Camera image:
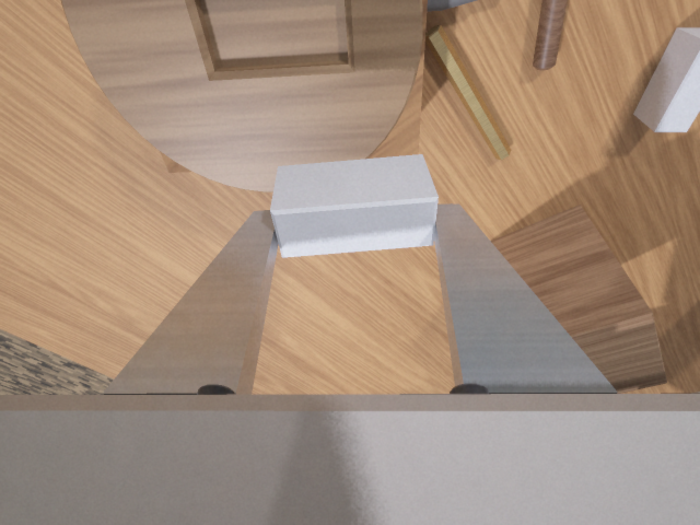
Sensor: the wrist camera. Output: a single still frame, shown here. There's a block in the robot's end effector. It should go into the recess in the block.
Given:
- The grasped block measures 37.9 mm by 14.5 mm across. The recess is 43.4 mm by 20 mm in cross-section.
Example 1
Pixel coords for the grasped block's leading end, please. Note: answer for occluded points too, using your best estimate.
[351, 182]
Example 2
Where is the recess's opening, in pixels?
[273, 34]
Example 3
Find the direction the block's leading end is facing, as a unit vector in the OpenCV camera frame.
[-0.05, -0.68, 0.73]
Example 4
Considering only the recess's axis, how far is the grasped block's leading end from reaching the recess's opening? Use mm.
38 mm
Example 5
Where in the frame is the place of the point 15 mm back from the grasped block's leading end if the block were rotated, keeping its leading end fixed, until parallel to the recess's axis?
[349, 215]
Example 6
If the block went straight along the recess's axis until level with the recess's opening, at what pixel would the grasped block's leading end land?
[355, 123]
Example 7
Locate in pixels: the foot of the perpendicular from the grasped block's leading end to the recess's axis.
[244, 79]
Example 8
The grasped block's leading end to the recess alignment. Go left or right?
Left
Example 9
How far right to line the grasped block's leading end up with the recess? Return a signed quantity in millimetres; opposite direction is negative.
-32
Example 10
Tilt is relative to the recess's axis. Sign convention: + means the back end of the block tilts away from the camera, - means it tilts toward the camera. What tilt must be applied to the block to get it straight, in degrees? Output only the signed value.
+2
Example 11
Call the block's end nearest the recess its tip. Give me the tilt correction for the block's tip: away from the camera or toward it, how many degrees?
Toward the camera, 2°
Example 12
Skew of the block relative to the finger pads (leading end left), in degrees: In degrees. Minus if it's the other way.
5
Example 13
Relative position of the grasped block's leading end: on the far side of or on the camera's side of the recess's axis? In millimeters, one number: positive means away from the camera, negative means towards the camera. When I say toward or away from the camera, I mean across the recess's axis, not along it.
18
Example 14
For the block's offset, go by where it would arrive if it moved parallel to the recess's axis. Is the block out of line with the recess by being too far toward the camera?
No
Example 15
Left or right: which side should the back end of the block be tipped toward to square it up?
Left
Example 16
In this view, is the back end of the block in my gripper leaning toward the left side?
No
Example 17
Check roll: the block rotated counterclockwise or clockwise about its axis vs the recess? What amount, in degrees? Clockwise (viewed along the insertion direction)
0°
